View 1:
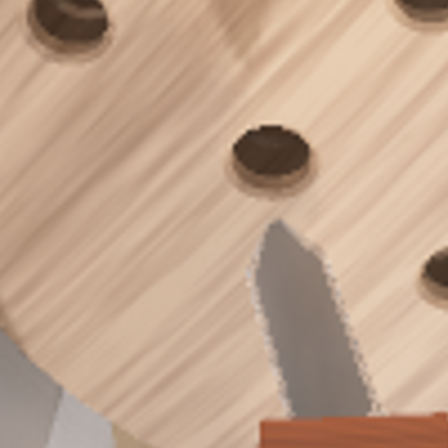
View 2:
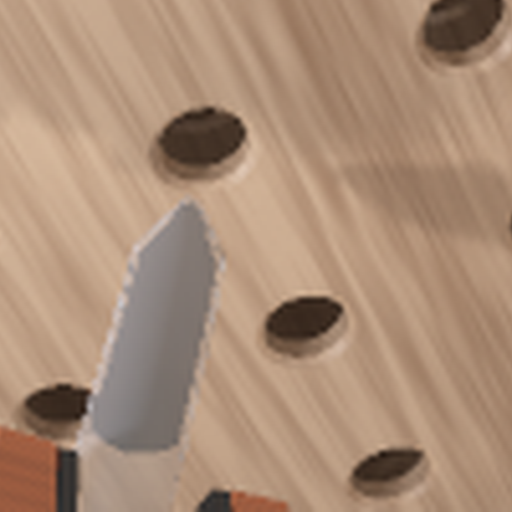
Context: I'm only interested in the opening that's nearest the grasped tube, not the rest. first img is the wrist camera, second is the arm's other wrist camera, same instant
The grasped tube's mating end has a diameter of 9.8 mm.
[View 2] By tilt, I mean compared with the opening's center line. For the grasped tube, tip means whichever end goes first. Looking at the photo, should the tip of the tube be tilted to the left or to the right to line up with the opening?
To the left.
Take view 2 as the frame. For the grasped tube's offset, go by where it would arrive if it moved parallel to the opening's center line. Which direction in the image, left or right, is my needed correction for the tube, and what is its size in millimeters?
Right, 2.3 mm
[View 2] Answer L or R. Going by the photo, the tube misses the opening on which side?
L
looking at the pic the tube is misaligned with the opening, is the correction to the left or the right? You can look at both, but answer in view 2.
to the right
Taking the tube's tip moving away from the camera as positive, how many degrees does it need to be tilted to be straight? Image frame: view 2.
7°
